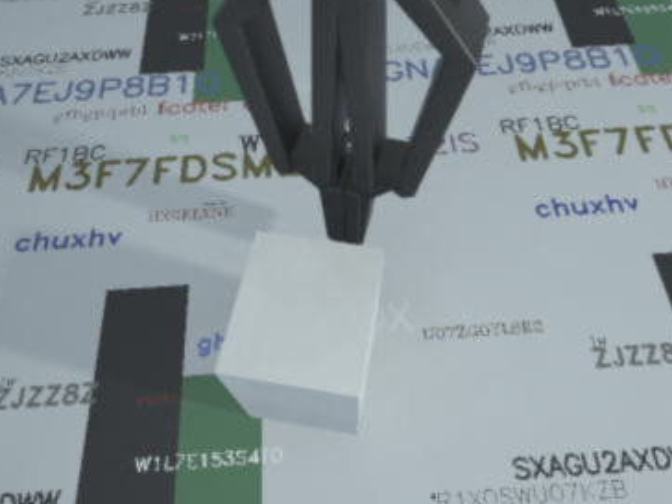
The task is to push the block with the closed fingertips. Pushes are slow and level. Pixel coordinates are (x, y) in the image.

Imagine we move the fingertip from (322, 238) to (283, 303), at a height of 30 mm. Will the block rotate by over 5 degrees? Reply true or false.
true
